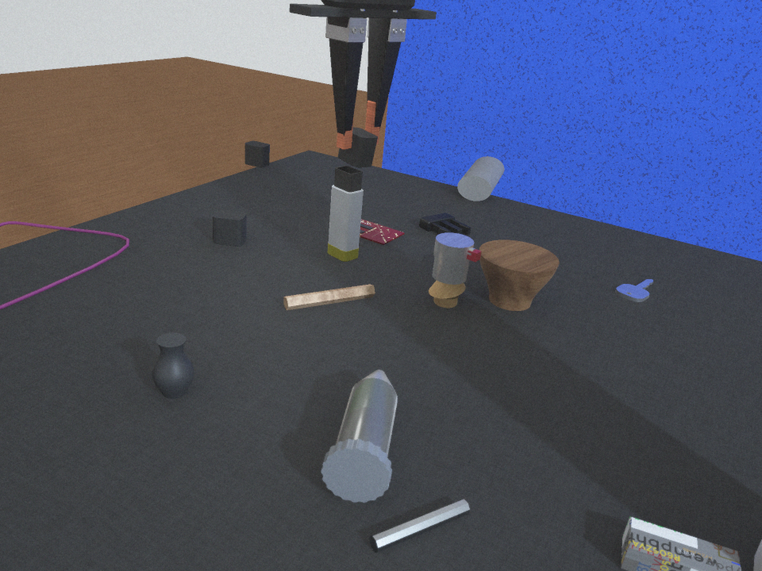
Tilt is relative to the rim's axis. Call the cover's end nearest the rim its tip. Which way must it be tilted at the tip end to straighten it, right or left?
right

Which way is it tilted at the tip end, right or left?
left

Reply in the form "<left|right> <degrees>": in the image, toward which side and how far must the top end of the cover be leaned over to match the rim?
left 7.1

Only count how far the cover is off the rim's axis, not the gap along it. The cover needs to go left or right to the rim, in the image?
Left

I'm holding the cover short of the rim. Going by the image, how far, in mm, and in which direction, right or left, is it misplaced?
4.2 mm, right

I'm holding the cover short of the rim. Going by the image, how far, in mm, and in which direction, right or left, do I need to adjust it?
4.2 mm, left
